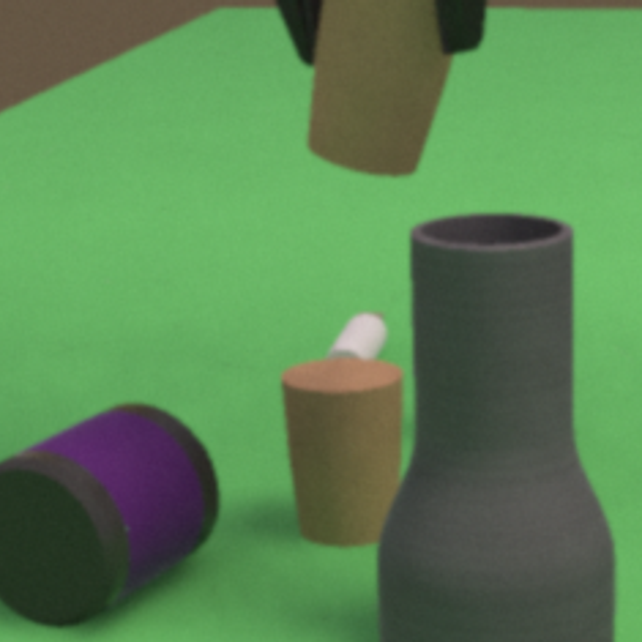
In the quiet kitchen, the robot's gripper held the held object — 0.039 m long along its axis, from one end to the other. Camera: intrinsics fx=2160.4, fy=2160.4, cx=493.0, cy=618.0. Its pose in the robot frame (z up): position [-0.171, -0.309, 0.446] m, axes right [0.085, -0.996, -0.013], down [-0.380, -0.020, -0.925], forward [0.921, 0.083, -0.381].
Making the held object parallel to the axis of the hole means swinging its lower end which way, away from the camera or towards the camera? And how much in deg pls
Towards, 7 deg
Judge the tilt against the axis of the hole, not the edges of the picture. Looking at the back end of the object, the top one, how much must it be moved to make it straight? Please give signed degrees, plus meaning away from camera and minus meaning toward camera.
+7°
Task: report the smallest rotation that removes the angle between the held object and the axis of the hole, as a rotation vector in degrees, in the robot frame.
[-15, 5, 0]
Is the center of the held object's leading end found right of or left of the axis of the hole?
Left
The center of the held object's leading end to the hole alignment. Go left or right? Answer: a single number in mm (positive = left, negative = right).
-25.8
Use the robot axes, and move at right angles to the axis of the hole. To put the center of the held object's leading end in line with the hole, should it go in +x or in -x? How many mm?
Hard to tell from this view: probably between 35.0 mm -x and 25.0 mm -x. A closer look or another angle would help.
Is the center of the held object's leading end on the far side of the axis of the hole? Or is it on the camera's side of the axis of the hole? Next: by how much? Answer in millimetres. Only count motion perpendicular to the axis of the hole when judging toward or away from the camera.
Unclear from this view: somewhere between 25.0 mm to the far side and 36.0 mm to the far side. I'd look again from closer, or from another side.
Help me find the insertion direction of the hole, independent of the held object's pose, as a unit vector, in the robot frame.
[0.00, 0.00, -1.00]
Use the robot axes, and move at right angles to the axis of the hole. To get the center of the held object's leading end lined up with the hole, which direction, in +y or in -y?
-y
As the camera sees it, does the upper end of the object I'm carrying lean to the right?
Yes
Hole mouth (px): (491, 229)
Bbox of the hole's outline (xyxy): [420, 214, 562, 245]
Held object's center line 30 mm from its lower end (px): (392, 13)
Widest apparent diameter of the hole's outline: 142 px
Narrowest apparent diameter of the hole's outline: 30 px
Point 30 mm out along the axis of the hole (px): (489, 74)
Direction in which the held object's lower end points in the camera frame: [-0.23, 0.86, 0.46]
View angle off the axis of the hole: 78 deg
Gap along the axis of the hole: 9.4 mm
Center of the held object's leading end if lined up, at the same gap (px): (490, 181)
